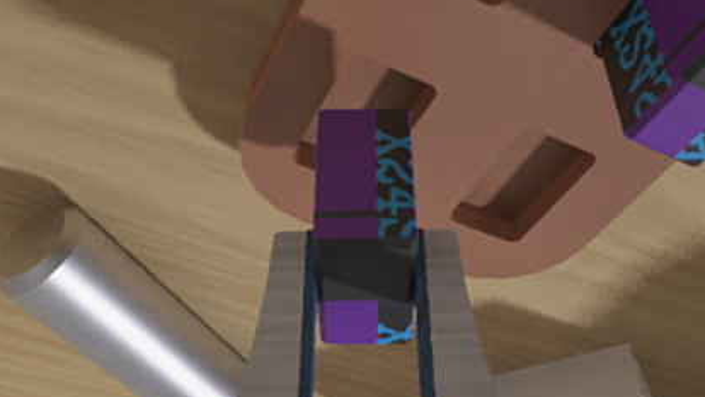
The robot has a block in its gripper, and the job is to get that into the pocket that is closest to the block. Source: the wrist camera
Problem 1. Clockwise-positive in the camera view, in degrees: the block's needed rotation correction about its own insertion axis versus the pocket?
27°
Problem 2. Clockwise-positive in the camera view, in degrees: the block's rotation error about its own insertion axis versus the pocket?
-27°
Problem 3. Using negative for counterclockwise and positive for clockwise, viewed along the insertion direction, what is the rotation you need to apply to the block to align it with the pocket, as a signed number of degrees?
+27°
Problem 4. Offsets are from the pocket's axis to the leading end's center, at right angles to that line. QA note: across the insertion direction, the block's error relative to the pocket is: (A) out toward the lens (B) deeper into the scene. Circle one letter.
A
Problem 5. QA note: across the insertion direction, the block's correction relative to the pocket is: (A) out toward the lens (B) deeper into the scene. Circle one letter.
B
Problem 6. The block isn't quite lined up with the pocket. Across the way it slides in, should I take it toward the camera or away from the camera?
away
